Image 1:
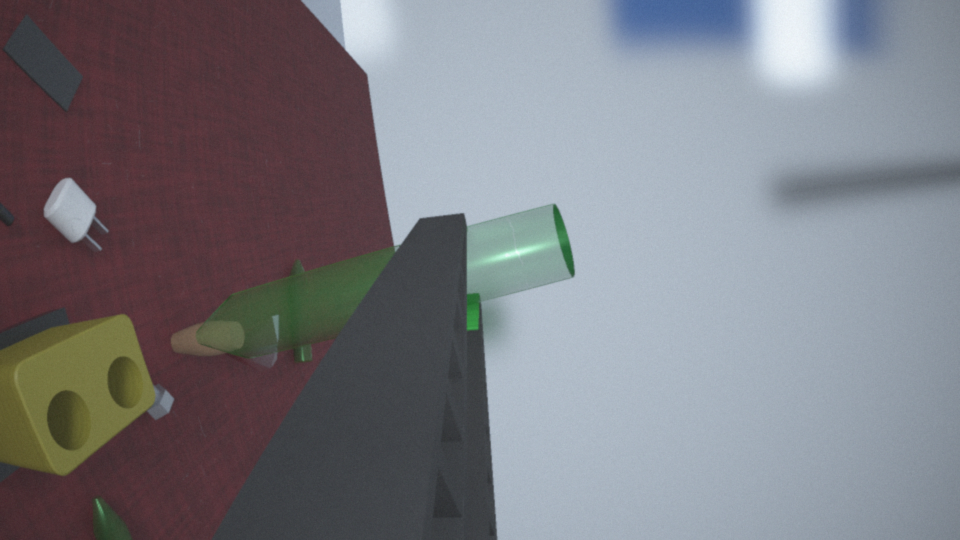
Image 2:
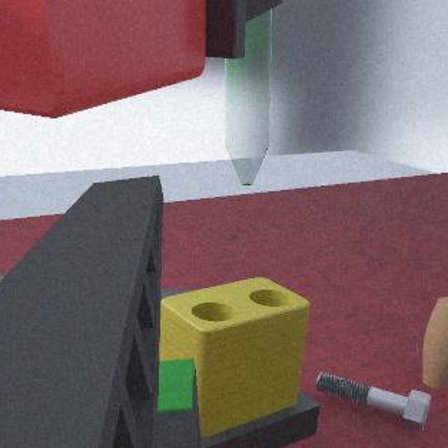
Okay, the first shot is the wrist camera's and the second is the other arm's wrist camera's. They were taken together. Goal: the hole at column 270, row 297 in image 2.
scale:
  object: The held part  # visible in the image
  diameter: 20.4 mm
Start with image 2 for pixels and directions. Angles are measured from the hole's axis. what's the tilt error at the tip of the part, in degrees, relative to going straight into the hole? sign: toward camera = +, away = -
+4°
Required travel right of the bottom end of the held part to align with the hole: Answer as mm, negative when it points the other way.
16
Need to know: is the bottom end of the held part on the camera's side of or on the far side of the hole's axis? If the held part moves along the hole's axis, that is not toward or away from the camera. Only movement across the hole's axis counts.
Far side
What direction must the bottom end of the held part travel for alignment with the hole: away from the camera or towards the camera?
Towards
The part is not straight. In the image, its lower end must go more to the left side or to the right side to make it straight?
left
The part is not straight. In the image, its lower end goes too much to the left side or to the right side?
right
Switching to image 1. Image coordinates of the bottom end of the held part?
x=200, y=337
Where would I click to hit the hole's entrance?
x=125, y=382
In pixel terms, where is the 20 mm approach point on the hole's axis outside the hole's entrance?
x=158, y=380
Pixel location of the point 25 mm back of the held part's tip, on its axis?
x=260, y=321
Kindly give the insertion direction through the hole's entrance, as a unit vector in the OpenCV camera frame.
[-0.99, 0.16, 0.02]
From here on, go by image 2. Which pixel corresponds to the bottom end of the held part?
x=247, y=184
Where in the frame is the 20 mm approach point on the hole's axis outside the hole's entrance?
x=274, y=260
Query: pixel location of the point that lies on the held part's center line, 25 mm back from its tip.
x=247, y=130
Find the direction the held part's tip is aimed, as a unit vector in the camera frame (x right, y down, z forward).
[0.02, 0.94, 0.33]
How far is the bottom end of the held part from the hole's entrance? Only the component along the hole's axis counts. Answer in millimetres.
54 mm
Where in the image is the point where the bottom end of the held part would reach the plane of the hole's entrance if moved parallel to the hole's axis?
x=238, y=289
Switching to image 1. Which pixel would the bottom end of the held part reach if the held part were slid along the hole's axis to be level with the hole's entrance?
x=100, y=350
